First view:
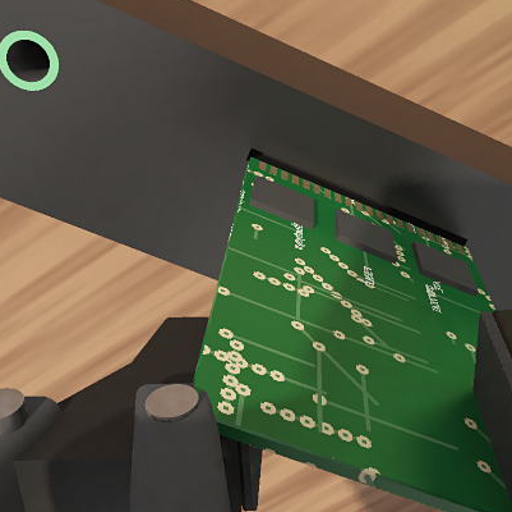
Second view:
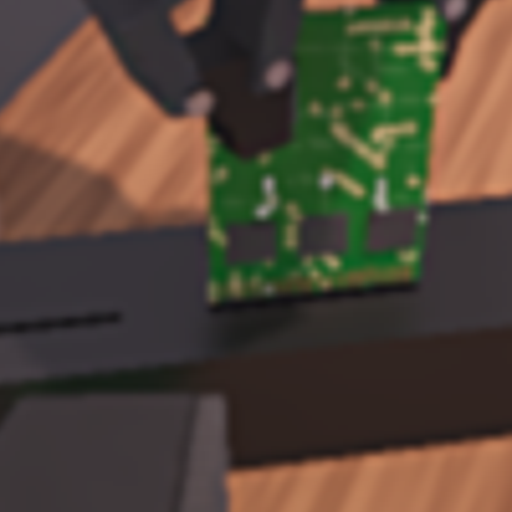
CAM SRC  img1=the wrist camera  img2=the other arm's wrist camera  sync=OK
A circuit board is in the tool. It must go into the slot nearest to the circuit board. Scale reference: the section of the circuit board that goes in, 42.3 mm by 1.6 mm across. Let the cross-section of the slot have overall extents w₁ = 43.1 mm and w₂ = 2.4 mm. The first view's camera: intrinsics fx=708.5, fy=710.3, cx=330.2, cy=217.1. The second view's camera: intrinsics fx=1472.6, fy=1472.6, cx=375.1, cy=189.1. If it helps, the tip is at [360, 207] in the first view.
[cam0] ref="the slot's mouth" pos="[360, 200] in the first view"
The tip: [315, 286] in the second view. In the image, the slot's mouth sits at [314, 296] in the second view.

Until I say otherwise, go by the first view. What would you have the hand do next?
It's lined up and straight, so slide it straight in.
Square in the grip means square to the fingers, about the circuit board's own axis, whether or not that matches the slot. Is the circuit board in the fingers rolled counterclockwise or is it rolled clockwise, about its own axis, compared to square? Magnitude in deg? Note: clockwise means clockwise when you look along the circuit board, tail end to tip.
clockwise, 25°
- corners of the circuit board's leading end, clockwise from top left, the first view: [252, 157], [466, 247], [461, 254], [248, 165]
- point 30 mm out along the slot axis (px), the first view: [373, 282]
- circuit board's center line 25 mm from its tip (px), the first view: [371, 274]
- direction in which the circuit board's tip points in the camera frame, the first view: [-0.02, -0.40, 0.92]
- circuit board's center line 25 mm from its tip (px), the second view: [319, 192]
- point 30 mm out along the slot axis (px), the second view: [319, 183]
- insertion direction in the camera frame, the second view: [-0.06, 0.76, 0.65]
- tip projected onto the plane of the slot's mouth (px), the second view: [314, 295]
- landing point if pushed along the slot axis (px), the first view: [359, 201]
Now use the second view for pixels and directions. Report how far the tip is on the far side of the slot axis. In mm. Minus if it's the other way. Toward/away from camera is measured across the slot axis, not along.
0.2
